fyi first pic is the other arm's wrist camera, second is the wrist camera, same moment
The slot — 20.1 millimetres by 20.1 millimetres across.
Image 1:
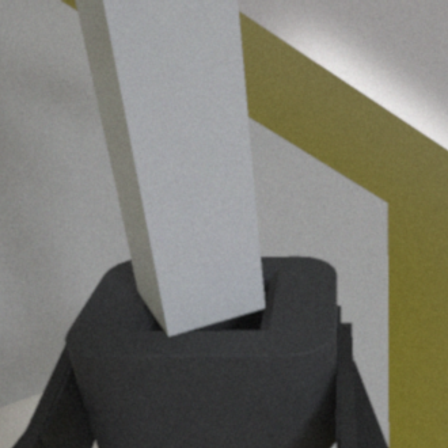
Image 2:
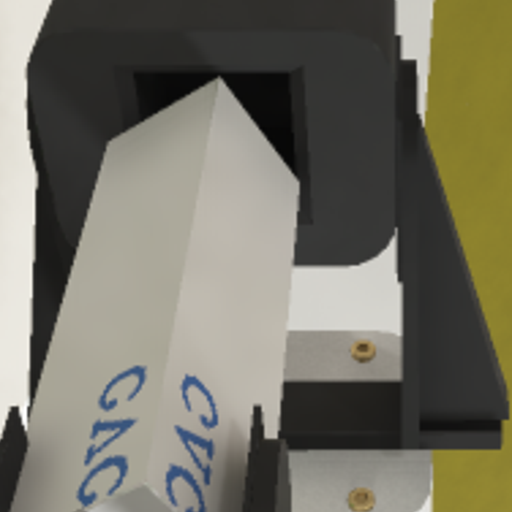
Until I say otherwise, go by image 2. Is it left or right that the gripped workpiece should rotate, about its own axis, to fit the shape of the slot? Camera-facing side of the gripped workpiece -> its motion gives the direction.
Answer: Right

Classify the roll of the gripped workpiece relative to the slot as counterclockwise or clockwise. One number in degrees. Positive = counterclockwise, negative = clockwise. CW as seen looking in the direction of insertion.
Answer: 31

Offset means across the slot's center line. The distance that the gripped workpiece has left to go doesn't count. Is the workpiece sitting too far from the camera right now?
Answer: Yes
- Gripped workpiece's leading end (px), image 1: x=200, y=300
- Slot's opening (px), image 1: x=211, y=296
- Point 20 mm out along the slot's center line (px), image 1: x=197, y=195
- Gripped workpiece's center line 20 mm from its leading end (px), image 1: x=184, y=199
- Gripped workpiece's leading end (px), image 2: x=205, y=161
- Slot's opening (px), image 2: x=217, y=149
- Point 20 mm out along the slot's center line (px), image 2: x=202, y=235
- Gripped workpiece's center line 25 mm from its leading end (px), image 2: x=185, y=272
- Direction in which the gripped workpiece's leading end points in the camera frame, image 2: [-0.02, -0.72, 0.69]
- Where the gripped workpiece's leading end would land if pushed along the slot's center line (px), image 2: x=205, y=161
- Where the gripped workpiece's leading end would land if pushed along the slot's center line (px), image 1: x=200, y=301

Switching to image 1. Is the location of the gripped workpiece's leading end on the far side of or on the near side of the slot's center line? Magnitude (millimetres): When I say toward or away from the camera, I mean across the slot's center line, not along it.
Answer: Near side, 1.3 mm
